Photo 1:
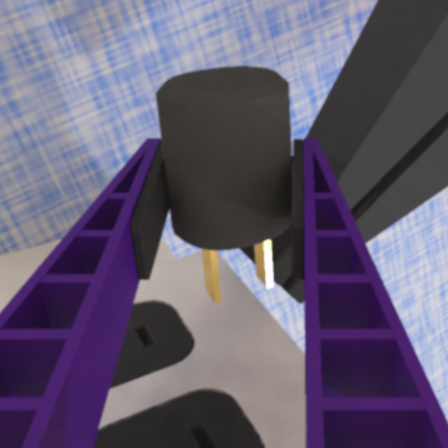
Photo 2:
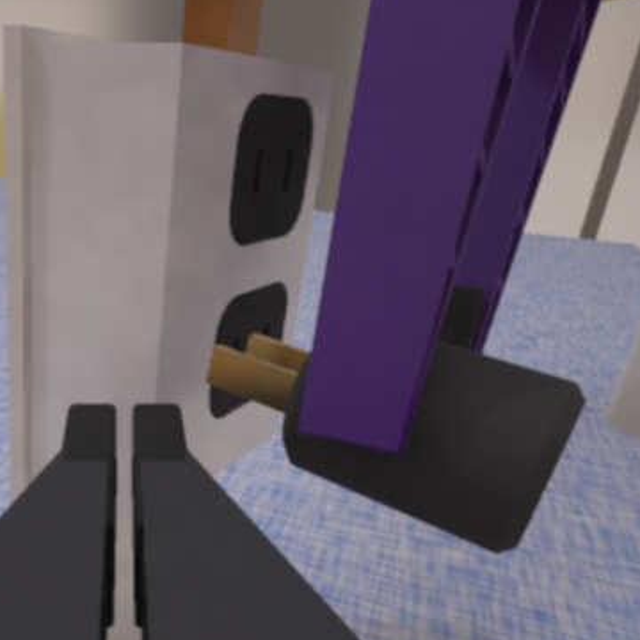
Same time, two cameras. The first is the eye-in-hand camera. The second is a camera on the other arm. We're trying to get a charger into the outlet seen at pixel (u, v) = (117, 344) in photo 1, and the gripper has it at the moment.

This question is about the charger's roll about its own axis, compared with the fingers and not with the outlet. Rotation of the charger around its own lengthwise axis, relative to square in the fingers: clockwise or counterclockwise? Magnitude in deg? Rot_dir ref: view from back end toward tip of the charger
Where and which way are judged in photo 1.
26° counterclockwise

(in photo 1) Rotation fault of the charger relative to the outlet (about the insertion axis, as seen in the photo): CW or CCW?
CW

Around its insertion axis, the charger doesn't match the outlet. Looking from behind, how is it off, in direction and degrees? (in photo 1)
Clockwise by 3°

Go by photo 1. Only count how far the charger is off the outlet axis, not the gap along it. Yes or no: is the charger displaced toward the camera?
No

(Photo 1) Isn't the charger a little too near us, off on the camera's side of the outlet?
No

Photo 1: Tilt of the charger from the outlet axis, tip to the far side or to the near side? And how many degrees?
5° to the near side
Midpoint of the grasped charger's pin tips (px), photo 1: [239, 289]
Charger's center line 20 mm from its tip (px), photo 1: [233, 211]
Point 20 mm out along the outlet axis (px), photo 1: [105, 271]
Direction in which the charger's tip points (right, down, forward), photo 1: [0.04, 0.93, 0.38]
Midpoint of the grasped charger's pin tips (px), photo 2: [229, 356]
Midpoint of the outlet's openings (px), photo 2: [250, 349]
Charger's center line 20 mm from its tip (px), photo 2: [340, 397]
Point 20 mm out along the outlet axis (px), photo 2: [342, 372]
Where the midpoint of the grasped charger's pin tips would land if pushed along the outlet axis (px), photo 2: [182, 343]
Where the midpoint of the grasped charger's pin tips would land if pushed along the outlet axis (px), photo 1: [241, 322]
